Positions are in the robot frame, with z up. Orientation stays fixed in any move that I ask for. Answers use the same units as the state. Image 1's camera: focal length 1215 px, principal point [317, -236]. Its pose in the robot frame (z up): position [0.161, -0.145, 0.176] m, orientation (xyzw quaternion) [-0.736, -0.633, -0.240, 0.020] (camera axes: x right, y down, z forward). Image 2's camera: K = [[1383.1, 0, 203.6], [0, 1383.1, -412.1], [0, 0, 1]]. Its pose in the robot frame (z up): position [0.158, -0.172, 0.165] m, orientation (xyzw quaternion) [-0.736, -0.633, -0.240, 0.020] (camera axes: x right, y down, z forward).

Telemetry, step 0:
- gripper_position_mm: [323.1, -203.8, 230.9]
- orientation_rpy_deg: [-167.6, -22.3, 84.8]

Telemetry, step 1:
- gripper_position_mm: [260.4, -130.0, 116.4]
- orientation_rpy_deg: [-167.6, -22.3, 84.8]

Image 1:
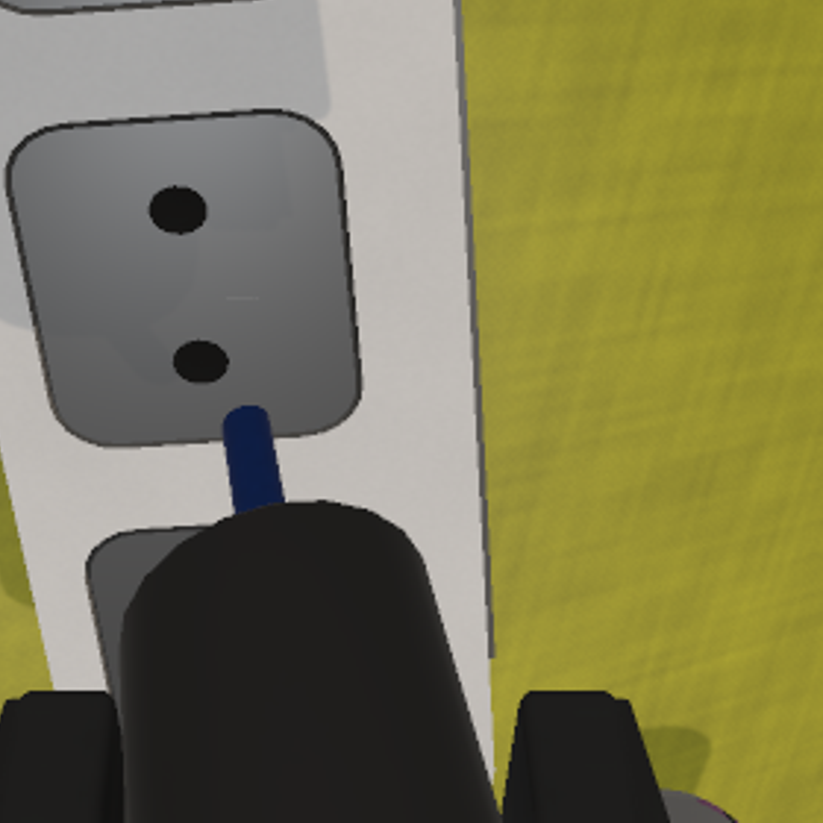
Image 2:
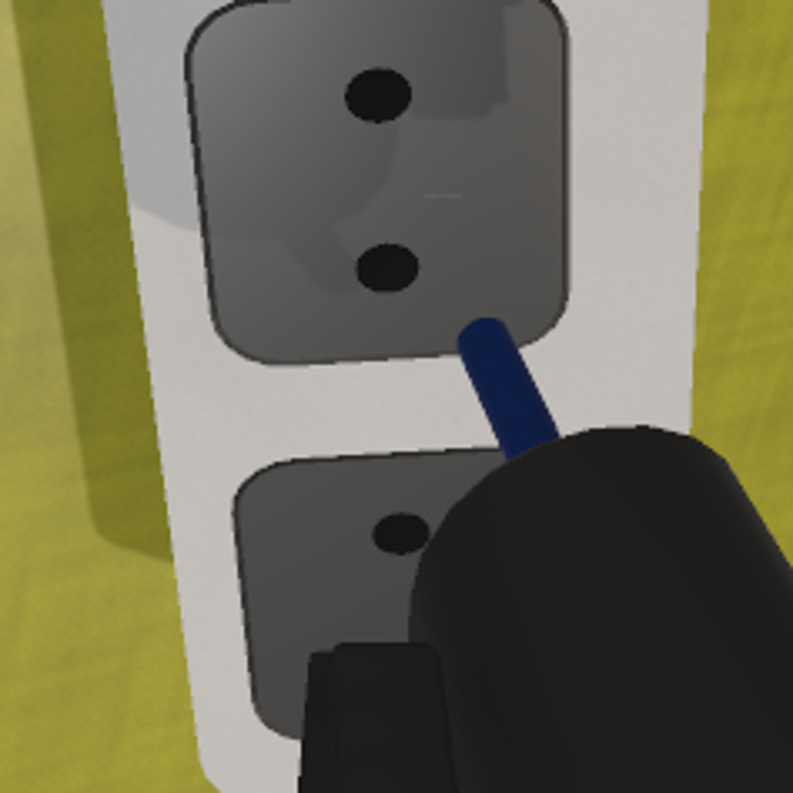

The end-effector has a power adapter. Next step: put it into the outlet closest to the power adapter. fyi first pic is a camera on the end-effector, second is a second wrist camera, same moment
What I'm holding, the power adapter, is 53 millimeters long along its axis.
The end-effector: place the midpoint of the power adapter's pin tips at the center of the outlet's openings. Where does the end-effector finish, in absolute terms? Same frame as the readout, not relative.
[247.7, -129.7, 102.0]

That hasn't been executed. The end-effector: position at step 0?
[323.1, -203.8, 230.9]

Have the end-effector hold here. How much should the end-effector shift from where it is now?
[0.0, 0.0, 0.0]
